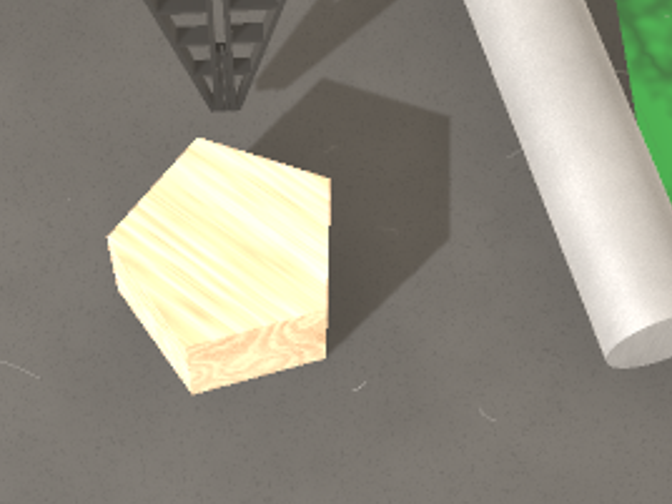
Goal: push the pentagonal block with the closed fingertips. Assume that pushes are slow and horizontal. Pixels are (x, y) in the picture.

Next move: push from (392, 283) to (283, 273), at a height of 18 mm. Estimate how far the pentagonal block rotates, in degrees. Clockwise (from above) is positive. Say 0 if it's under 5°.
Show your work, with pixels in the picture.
In the picture, it goes mostly left.
The center of mass is at (231, 267). Projected to the push's height, it's at (232, 271).
The push's line passes through the center of mass.
Pushing left, through the center of mass, slides it with almost no turn.
Answer: 0
